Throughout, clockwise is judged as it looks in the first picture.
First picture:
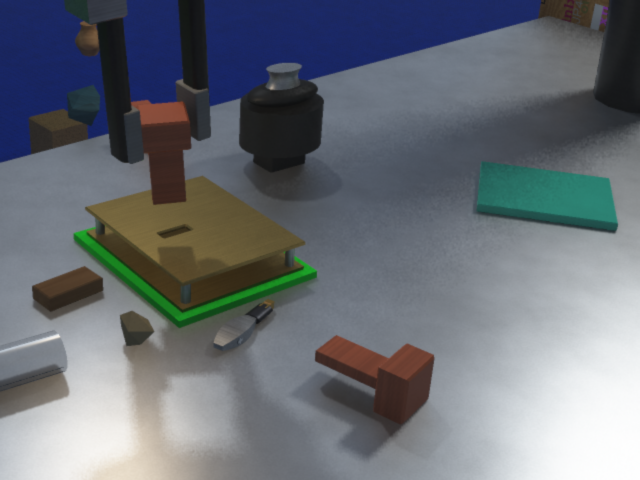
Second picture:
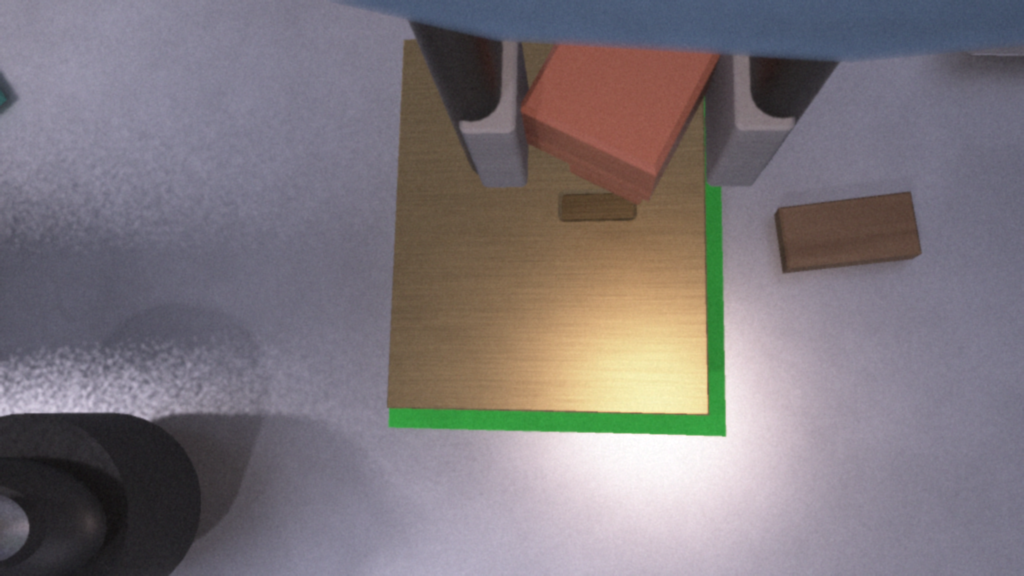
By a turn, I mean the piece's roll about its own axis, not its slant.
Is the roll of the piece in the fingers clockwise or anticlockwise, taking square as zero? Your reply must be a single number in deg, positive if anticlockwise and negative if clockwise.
-27
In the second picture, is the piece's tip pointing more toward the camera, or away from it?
away
